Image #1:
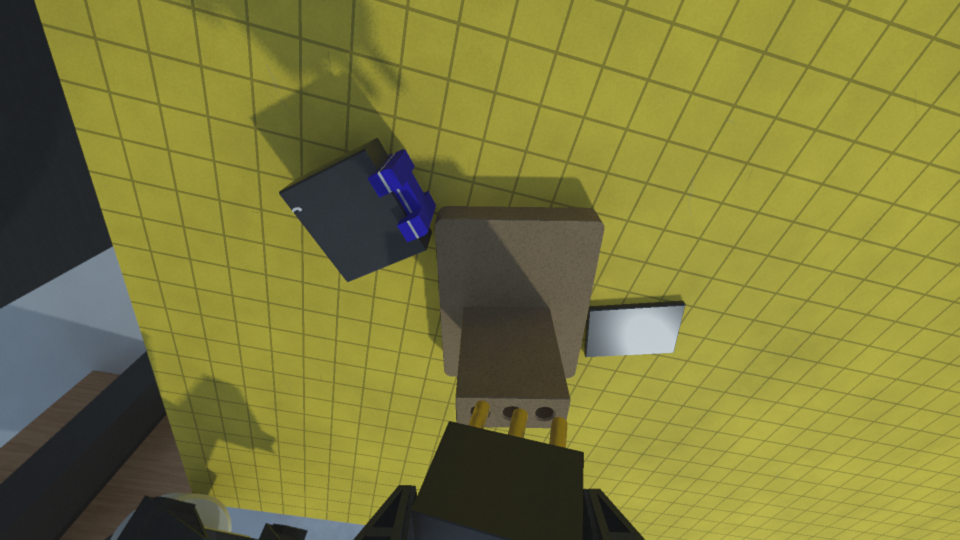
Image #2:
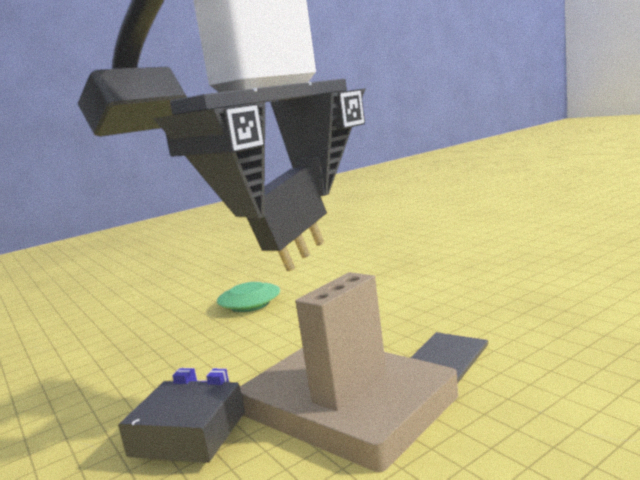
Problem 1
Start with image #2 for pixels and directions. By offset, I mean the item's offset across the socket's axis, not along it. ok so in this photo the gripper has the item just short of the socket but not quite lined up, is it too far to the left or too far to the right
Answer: too far to the left

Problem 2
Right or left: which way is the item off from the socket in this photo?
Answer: It's off to the left.

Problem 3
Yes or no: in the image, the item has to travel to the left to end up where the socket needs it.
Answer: No

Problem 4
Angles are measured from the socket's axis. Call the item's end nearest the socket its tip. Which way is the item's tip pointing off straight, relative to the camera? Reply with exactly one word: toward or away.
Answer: away

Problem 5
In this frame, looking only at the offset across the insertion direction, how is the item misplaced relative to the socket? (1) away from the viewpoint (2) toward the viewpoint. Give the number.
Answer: 1

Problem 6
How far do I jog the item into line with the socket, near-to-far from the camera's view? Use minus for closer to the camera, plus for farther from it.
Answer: -13.1 mm

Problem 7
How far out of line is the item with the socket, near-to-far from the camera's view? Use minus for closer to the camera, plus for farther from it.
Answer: +13.1 mm

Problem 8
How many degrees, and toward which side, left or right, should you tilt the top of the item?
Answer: 13 degrees, right
